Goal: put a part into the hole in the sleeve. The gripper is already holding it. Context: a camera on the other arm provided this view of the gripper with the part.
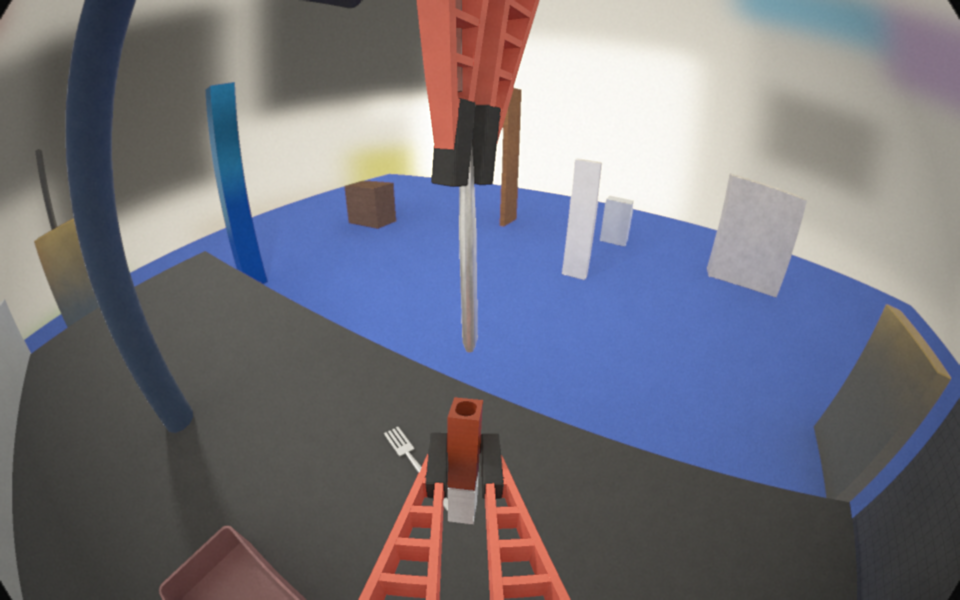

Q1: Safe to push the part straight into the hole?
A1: No. Swing the part's tail end 3 degrees right and 7 degrees away from the camera, pivoting on its leading end. Roll it 6 degrees counterclockwise, as seen from its tail end. Shift the part 8.3 mm towards the camera. Then slide it straight in.
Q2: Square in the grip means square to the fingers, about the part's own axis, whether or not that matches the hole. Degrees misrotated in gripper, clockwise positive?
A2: -26°
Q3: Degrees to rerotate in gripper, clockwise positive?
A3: +26°
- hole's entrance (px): (466, 408)
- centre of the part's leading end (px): (470, 349)
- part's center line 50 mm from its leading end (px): (467, 212)
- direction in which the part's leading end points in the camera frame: [0.01, 0.93, 0.36]
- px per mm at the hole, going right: 2.7
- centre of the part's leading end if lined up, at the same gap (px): (467, 358)
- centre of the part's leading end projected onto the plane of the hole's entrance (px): (468, 397)
